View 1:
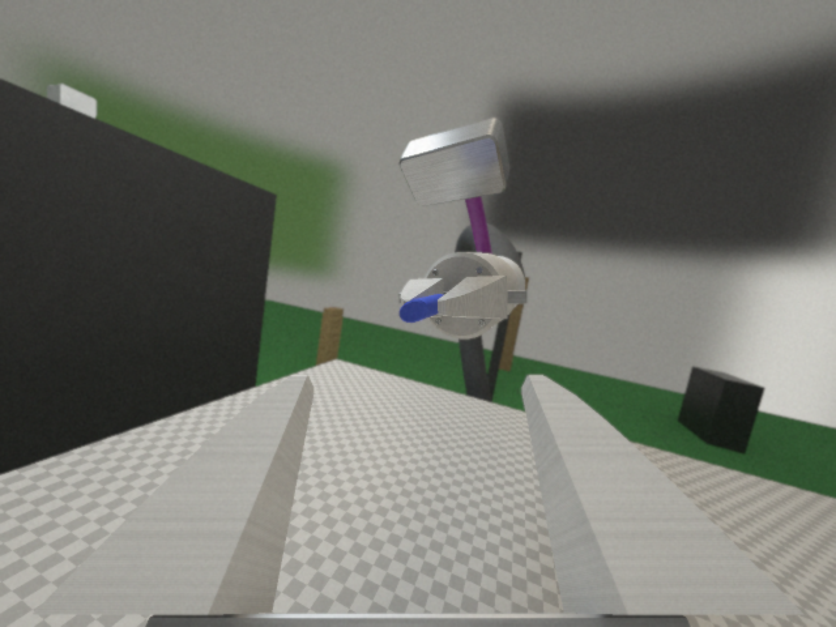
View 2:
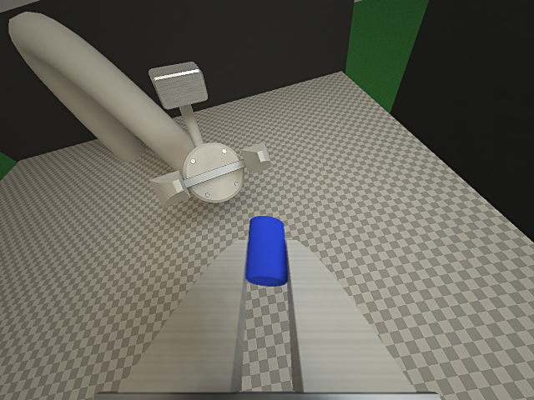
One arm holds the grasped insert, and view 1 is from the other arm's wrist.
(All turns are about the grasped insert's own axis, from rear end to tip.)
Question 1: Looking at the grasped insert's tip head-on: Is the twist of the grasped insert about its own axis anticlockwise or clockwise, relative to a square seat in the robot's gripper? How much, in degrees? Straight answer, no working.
Anticlockwise, 18°
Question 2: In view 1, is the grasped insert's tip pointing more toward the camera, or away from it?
Toward
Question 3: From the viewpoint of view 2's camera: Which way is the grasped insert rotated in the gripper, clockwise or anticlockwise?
Clockwise
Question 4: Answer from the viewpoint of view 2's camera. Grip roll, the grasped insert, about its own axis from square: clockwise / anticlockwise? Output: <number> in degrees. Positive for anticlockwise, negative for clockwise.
-18
